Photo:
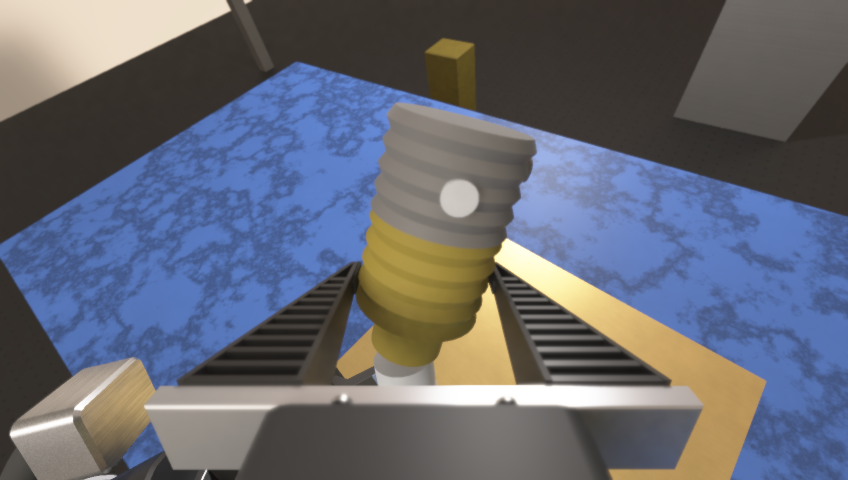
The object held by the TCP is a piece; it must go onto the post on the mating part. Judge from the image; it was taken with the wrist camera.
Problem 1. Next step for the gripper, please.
Swing the piece's rear end 19 deg left and 7 deg away from the camera, pivoting on its leading end. Shift the piece 2.5 mm left and 1.8 mm toward the camera. Then slide it straight on.
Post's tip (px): x=402, y=356
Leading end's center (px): x=406, y=341
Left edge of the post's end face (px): x=373, y=362
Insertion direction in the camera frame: [0.12, 0.93, 0.35]
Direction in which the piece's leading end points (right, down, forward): [-0.23, 0.89, 0.40]
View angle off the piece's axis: 51 deg
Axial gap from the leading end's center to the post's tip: 6.1 mm
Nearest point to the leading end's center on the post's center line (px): x=400, y=344
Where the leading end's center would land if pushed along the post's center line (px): x=408, y=352
